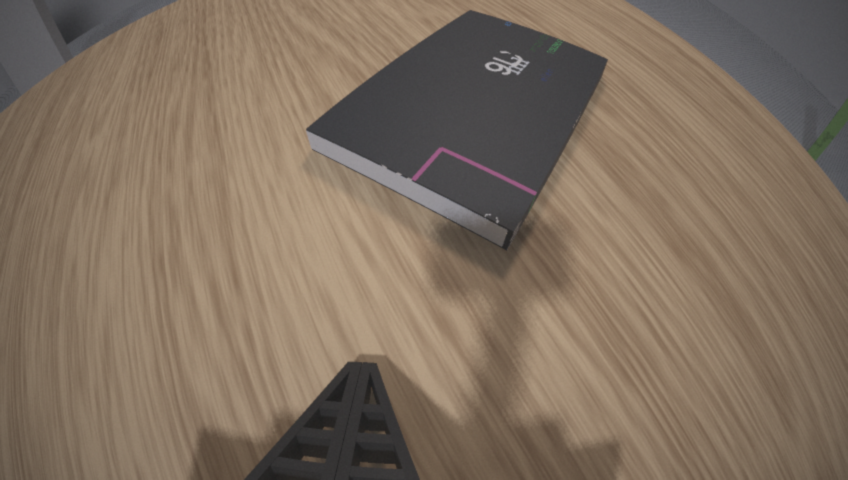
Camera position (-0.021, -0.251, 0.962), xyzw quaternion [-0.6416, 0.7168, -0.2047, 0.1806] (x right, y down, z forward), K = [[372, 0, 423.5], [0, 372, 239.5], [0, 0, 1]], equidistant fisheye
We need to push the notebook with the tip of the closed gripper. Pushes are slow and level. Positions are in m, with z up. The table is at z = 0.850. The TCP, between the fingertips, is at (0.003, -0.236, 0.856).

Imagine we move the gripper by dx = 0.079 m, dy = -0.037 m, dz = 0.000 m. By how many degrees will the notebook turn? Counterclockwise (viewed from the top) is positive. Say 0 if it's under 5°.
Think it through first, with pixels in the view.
The push goes from (363, 369) to (451, 157).
In the view, it goes mostly up.
The center of mass is at (484, 89).
The push's line passes through the center of mass.
Pushing up, through the center of mass, slides it with almost no turn.
Answer: 0
